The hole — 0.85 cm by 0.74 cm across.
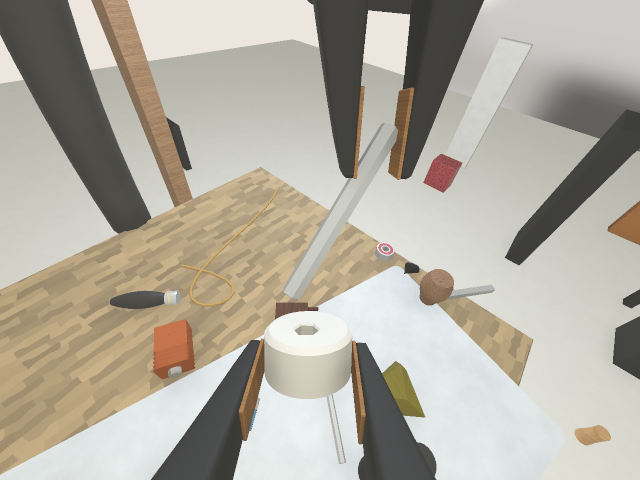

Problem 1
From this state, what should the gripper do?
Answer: Swing the gripped object's rear end 30° left and 3° to the far side, pivoting on its tip. Twist it 18° counterclockwise, as seen from its rear end. Shift the gripped object 5.8 mm right and 9.5 mm to the near side. Then slide it straight in.
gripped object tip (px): [290, 294]
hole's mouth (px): [306, 328]
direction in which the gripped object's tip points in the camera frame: [-0.51, 0.85, 0.13]
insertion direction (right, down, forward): [-0.02, 0.99, 0.15]
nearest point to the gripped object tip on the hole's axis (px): [306, 303]
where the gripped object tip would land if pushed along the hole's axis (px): [290, 317]
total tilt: 30°
